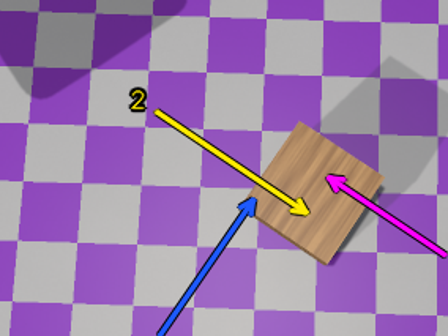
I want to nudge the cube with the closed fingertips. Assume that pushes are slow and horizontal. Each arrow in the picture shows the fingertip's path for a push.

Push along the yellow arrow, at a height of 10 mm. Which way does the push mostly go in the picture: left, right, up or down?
right

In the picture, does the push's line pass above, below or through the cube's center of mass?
Below it

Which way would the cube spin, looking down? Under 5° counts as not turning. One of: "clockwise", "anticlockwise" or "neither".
anticlockwise
